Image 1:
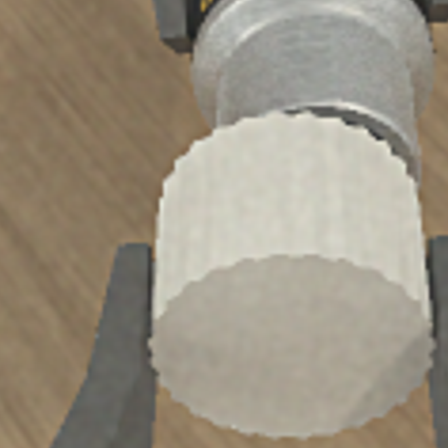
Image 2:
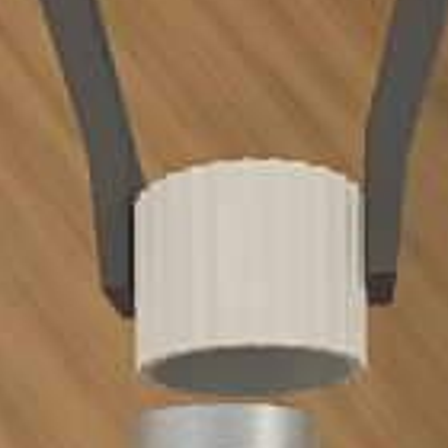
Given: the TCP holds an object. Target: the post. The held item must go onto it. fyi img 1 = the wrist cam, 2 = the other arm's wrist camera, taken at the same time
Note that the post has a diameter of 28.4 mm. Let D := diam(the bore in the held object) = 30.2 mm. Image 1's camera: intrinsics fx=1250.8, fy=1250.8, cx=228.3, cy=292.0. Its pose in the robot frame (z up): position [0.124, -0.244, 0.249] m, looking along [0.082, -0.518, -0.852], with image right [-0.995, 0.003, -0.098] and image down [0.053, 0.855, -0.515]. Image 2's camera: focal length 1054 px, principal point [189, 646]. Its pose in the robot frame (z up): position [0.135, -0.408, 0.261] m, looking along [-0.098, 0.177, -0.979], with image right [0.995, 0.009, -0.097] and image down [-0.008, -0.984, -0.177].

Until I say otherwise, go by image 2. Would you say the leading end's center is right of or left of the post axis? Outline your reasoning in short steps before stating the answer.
Leading end at [250, 373], post at [223, 419]
Gap along the axis ≈ 6.5 mm
Pushed straight on, it lands at [250, 417]
Its miss has a component of 27.0 px right
Scale that way ≈ 6.63 px/mm
Offset = 27.0 / 6.63 = 4.1 mm
=> right
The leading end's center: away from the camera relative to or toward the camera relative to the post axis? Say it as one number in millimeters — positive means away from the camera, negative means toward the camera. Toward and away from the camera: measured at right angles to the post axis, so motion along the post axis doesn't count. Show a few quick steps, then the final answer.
Image 2: leading end at [250, 373], post at [223, 419]
Image 1: leading end at [288, 212], post at [318, 184]
Let g be the gap along the axis, d the offset away from image 2's camera, and s the offset to the right in image 2
s ≈ 4.1 mm
In image 2 it looks 6.7 mm out along the axis: 0.98 g - 0.19 d = 6.7
In image 1 it looks 3.6 mm out along the axis: 0.67 g + 0.74 d + 0.04 s = 3.6
Solving: g = 6.6 mm, d = -1.3 mm
=> -1.3
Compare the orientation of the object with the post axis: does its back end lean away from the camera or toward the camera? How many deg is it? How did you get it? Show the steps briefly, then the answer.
Leading end at [250, 373]
20 mm back along its center line: [249, 238]
If it were straight, that would be at [249, 238]
The difference has a component of 0.0 px toward the camera
At about 2.42 px/mm, that's 0.0 / 2.42 = 0.0 mm
Its back end leans asin(0.0 / 20) = 0° that way
=> 0 deg
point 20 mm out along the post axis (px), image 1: [323, 291]
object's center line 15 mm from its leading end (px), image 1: [290, 295]
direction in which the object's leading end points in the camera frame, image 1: [0.02, -0.73, 0.68]
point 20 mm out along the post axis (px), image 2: [222, 286]
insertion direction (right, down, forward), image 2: [0.01, 1.00, 0.02]
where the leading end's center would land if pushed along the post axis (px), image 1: [287, 179]
